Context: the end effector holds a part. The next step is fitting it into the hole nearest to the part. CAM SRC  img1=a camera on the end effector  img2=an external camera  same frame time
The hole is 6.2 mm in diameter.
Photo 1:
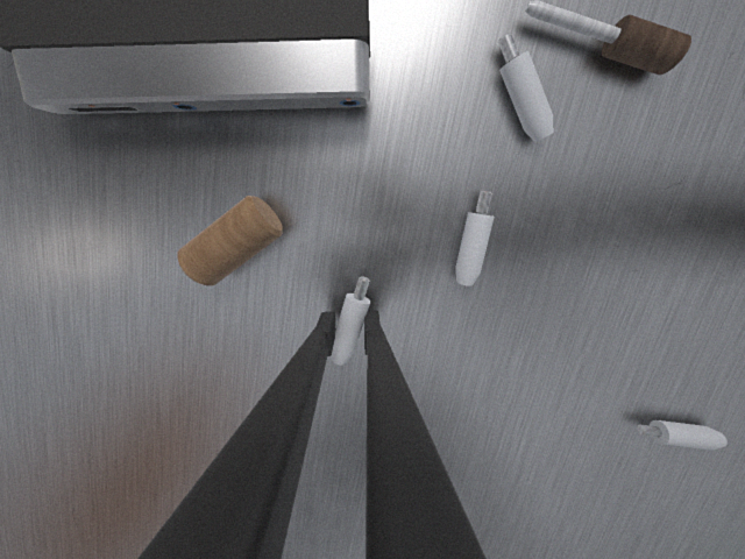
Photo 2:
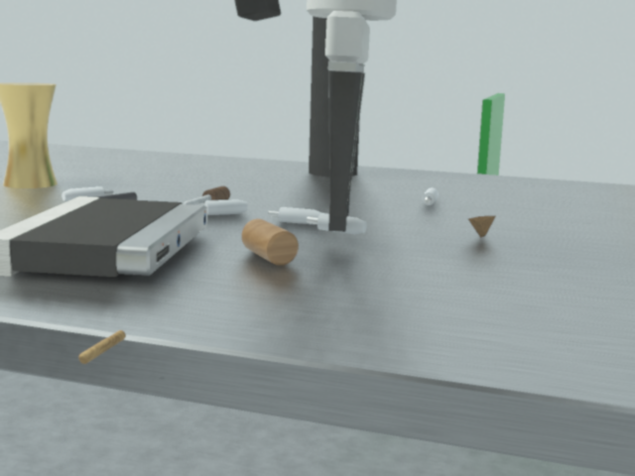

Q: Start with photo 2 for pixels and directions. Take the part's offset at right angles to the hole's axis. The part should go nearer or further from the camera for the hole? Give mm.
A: Nearer, 4 mm.
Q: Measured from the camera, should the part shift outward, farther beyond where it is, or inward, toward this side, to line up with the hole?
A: Inward
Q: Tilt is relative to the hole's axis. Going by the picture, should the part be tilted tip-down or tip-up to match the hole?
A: tip-down
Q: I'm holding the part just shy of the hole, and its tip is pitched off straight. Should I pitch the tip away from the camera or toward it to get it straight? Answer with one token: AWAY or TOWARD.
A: TOWARD
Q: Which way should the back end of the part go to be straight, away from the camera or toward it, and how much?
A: Away from the camera, 18 degrees.
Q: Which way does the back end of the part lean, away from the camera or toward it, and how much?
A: Toward the camera, 18 degrees.
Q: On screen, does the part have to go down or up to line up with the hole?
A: Down
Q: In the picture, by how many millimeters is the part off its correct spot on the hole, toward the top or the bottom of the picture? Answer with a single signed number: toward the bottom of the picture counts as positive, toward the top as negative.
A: -4 mm
